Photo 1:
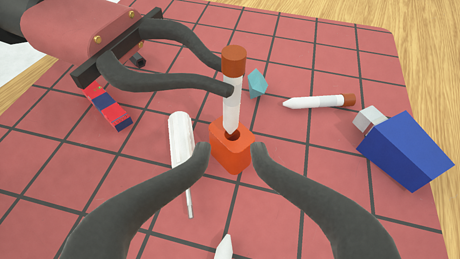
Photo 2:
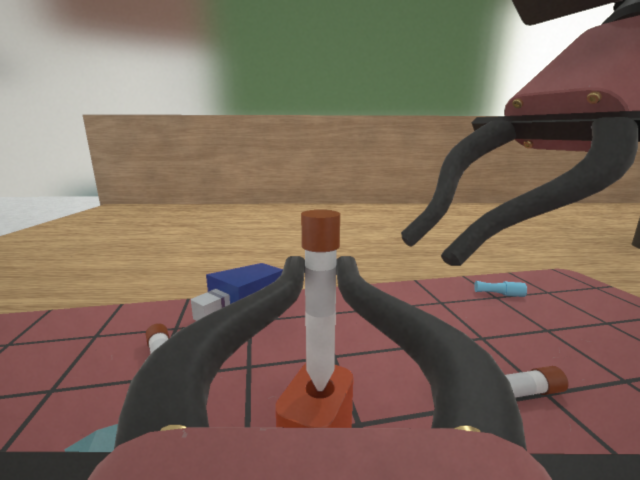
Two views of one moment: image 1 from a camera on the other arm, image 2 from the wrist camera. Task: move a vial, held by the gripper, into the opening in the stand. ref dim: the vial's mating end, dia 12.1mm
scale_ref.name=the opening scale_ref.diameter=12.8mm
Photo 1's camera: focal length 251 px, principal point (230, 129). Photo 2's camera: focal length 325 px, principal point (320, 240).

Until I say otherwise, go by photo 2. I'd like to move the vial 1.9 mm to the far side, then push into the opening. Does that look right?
Yes. It's already straight, so go ahead.
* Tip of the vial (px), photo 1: (230, 132)
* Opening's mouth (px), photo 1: (232, 134)
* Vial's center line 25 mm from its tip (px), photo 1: (231, 113)
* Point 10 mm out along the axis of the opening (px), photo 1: (232, 126)
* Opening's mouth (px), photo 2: (320, 387)
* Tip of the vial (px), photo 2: (320, 388)
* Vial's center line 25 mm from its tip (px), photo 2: (320, 339)
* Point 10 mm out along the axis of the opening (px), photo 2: (320, 368)
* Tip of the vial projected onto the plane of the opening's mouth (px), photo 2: (320, 390)
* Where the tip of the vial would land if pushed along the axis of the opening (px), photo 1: (230, 133)
